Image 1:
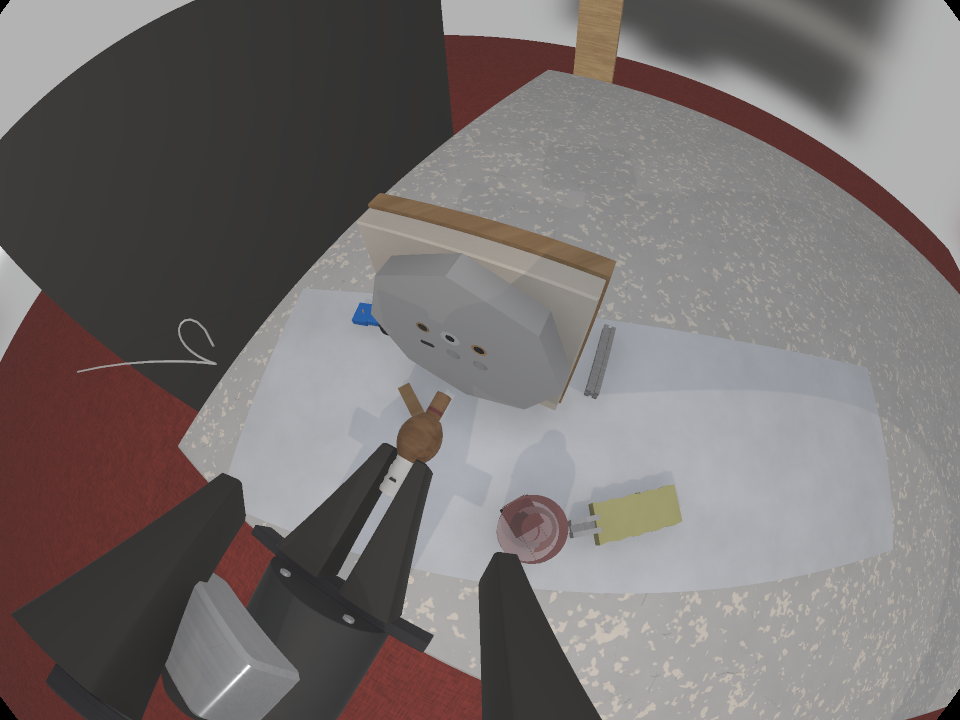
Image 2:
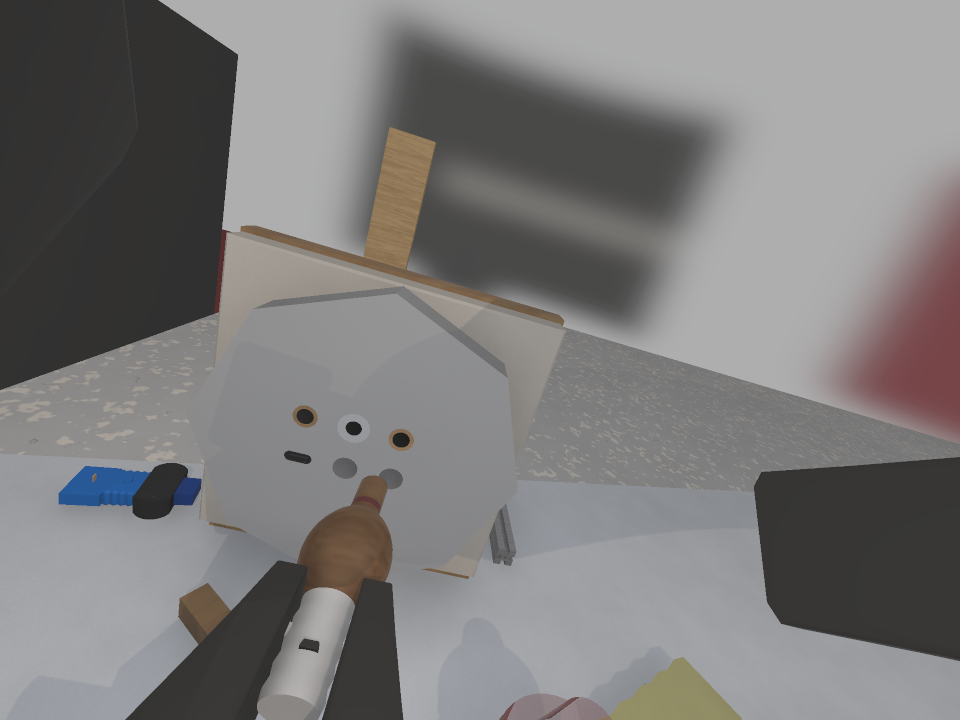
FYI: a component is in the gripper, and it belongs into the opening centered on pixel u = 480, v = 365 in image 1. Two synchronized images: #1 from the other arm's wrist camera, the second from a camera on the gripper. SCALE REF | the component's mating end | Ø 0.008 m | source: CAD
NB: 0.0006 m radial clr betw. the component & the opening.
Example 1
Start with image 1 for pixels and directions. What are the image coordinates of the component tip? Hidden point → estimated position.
(444, 395)
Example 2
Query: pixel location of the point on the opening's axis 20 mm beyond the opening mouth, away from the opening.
(463, 395)
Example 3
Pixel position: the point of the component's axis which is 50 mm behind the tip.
(393, 485)
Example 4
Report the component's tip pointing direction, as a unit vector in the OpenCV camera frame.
[0.46, -0.83, 0.31]
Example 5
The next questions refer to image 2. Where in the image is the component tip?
(374, 485)
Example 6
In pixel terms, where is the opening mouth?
(390, 479)
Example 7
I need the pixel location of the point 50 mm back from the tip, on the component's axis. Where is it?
(299, 681)
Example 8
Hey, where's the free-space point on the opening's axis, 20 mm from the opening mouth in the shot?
(379, 515)
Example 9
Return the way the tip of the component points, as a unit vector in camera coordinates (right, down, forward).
[0.04, -0.42, 0.91]
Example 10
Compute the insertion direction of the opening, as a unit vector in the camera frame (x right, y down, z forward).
[-0.02, -0.33, 0.94]
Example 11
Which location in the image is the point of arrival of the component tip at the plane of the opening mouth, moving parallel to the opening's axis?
(392, 433)
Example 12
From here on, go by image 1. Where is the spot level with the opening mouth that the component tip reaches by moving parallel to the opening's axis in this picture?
(472, 346)
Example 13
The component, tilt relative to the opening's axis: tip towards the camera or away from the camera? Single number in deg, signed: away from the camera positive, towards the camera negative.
-7
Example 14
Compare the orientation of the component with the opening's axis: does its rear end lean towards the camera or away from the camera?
away
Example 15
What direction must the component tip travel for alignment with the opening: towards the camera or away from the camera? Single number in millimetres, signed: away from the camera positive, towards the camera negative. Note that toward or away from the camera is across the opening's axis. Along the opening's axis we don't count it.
+17
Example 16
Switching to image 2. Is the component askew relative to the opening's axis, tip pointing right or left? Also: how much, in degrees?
right, 1 deg
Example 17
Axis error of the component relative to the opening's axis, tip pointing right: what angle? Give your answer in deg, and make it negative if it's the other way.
+1
